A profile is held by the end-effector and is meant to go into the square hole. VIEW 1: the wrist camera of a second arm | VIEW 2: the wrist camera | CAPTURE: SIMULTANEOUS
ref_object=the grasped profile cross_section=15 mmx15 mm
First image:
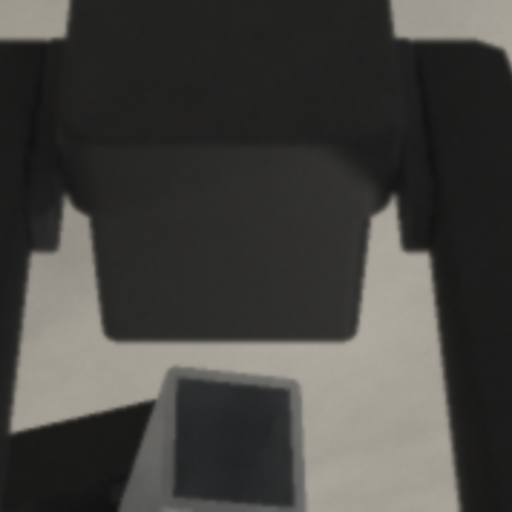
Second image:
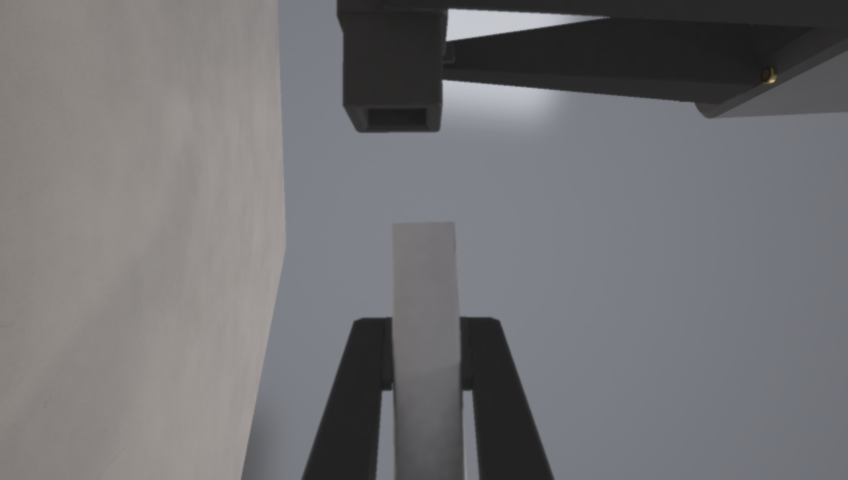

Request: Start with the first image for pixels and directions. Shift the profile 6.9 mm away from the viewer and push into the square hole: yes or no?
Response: No. Tilt the profile's back end 12° to the right, pivoting on its tip. Then make that move, and slide it straight in.
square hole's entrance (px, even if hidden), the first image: (230, 230)
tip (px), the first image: (234, 440)
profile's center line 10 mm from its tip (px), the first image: (215, 484)
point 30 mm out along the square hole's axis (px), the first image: (230, 386)
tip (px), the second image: (423, 231)
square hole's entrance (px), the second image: (395, 120)
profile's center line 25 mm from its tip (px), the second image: (426, 333)
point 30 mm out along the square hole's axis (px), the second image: (395, 239)
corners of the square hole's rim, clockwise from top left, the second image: (359, 110), (426, 109), (426, 129), (368, 129)
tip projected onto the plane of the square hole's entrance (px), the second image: (423, 120)
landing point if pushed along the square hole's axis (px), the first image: (234, 297)
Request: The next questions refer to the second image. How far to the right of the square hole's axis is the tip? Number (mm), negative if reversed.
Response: 7.0
